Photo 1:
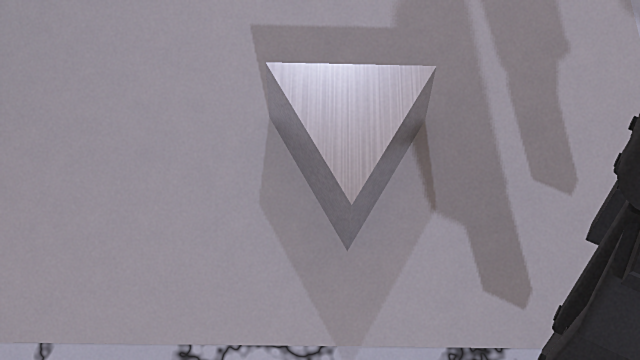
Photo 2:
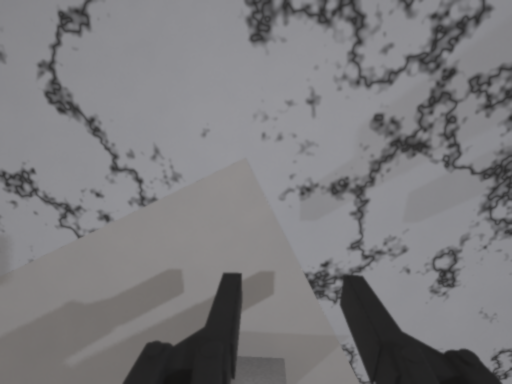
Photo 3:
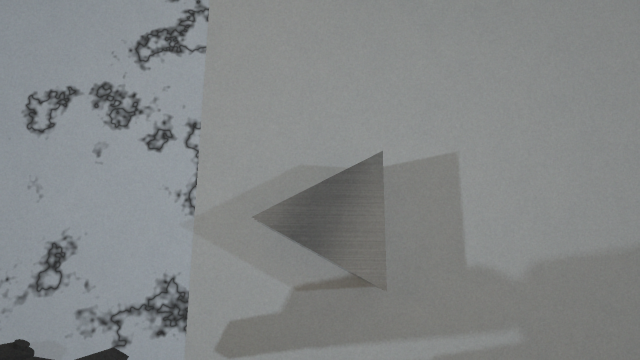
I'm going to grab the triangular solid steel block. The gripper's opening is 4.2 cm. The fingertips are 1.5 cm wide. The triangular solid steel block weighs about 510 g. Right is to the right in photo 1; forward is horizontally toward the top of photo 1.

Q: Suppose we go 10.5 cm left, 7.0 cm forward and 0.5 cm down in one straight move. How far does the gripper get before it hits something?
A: About 7.4 cm
